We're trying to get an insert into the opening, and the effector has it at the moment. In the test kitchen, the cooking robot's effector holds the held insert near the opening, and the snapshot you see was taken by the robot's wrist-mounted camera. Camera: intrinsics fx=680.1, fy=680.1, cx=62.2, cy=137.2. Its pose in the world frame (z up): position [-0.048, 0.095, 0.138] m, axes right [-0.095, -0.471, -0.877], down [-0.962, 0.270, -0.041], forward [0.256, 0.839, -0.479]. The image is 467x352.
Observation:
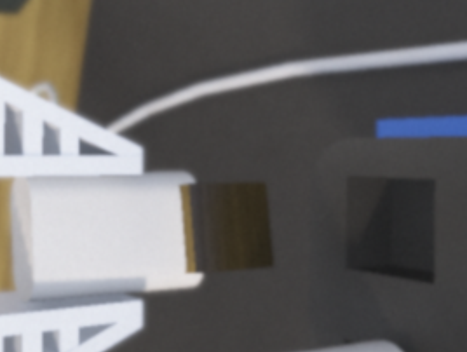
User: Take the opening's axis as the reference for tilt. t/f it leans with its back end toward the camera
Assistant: false
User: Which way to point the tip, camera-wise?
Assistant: Away from the camera.
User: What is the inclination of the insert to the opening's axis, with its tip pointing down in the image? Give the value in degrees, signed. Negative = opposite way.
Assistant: -1
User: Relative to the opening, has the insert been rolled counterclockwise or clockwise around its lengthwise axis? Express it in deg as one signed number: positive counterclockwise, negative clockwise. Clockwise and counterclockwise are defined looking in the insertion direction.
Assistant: 8
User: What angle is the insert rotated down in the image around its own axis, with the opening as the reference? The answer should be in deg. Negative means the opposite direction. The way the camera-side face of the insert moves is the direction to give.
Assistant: -8
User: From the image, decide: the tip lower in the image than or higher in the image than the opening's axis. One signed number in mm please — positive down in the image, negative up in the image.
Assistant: -0.7
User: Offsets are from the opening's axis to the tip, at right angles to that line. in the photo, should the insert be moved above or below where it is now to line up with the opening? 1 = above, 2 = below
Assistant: 2
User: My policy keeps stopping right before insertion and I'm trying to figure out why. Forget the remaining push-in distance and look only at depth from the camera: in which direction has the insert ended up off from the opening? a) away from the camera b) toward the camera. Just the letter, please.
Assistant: a
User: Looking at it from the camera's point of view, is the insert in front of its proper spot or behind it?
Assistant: behind
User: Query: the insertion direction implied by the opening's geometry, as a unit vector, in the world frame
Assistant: [0.00, 0.00, -1.00]
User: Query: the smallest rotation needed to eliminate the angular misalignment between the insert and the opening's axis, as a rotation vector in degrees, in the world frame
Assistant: [5, 0, 0]
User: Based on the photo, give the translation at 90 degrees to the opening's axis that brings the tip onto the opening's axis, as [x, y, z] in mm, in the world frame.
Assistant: [-2.8, -14.7, 0.0]
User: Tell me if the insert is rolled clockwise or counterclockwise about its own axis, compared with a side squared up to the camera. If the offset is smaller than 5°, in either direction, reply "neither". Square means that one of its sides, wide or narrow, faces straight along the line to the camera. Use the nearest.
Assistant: neither
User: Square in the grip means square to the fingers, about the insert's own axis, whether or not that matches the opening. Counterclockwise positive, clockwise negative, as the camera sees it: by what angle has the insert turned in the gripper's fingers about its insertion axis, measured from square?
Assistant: 8°
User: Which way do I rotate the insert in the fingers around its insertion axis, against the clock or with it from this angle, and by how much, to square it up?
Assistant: With the clock, 8°
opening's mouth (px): [387, 226]
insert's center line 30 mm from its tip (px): [61, 234]
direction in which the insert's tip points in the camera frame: [0.91, 0.01, 0.40]
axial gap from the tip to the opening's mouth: 12.5 mm
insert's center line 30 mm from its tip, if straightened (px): [70, 230]
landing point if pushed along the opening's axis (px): [303, 224]
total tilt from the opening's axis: 5°
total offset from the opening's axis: 14.9 mm
